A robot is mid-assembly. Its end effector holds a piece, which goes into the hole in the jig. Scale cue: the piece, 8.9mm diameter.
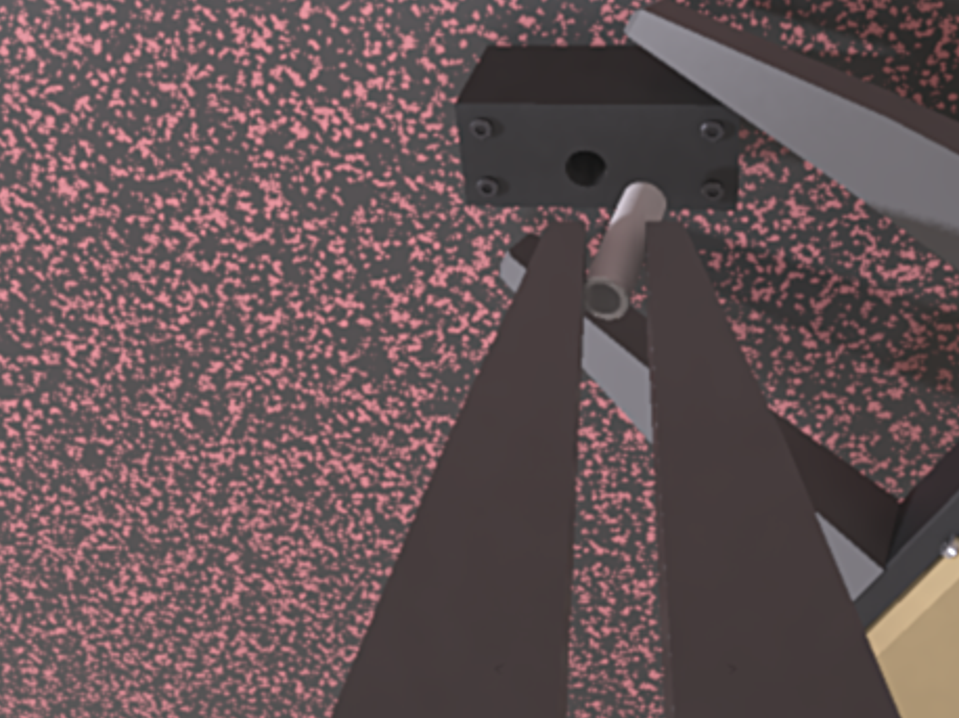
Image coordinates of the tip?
(644, 201)

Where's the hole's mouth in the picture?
(586, 168)

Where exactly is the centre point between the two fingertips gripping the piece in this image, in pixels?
(615, 244)

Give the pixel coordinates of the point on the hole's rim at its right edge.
(606, 172)

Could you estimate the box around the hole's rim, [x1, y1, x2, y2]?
[565, 150, 607, 186]

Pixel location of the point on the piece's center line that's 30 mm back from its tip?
(605, 293)

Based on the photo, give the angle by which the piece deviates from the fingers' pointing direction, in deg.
15°

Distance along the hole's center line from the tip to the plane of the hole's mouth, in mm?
9.3 mm

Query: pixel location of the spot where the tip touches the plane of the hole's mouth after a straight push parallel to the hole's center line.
(647, 177)

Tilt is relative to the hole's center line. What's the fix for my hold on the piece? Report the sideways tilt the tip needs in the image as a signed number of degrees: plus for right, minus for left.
-9°
